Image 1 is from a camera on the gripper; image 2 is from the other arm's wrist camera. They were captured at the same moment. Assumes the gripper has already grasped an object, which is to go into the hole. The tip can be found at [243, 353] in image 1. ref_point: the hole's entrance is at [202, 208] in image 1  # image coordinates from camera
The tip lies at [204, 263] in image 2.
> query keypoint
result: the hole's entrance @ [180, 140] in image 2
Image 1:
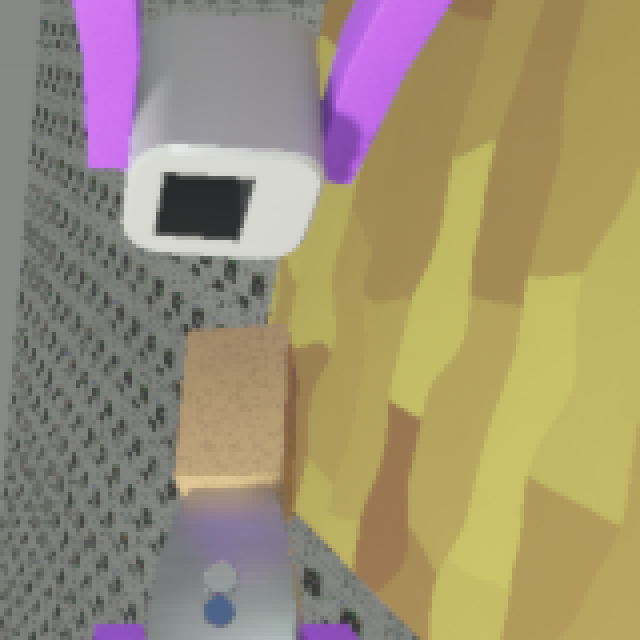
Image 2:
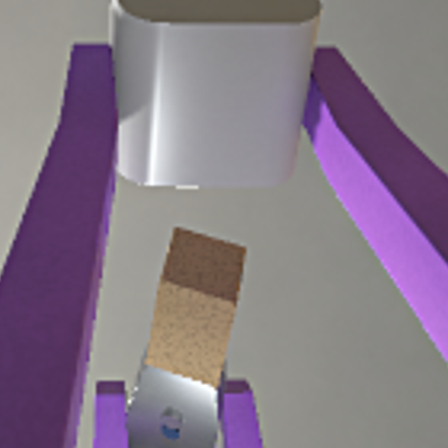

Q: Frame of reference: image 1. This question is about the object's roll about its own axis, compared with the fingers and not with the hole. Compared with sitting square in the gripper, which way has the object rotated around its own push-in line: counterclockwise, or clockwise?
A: It has rotated counterclockwise, by 17 degrees.
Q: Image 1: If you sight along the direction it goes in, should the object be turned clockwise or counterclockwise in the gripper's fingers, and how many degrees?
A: Clockwise, 17 degrees
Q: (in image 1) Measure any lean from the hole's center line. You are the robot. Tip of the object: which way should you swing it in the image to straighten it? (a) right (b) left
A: b
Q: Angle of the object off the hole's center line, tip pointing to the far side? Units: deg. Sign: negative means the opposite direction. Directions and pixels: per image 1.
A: -2
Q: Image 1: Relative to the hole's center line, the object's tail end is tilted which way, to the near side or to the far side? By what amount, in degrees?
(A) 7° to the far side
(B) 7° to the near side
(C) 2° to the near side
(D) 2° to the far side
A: D
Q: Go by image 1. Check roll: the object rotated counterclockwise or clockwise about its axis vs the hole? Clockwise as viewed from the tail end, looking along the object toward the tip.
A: Counterclockwise
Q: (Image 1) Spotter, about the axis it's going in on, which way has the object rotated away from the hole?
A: Counterclockwise
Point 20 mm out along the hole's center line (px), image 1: [200, 315]
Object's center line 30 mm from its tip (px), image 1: [231, 557]
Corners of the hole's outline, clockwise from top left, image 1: [163, 172], [256, 178], [239, 241], [152, 235]
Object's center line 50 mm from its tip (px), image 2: [170, 435]
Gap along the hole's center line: 26.1 mm
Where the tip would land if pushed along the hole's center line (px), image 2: [217, 142]
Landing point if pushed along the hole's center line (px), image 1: [242, 209]
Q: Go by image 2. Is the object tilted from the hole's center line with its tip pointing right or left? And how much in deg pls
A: Right, 3°
